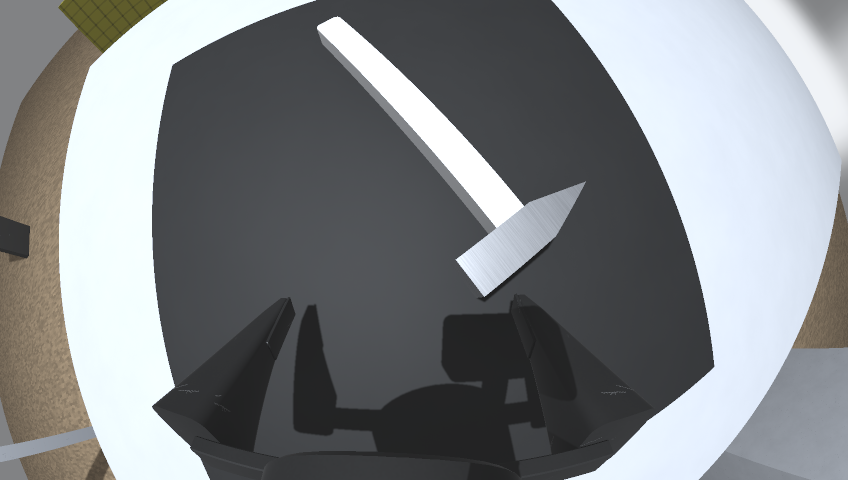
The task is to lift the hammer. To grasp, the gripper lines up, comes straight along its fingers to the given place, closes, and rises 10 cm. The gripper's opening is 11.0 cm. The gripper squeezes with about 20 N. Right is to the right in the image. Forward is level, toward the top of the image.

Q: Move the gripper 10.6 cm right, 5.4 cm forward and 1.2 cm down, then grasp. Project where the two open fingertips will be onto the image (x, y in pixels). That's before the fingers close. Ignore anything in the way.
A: (494, 210) and (644, 212)

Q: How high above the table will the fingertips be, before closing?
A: 1.1 cm

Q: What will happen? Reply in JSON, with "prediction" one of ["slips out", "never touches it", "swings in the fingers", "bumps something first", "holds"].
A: {"prediction": "bumps something first"}
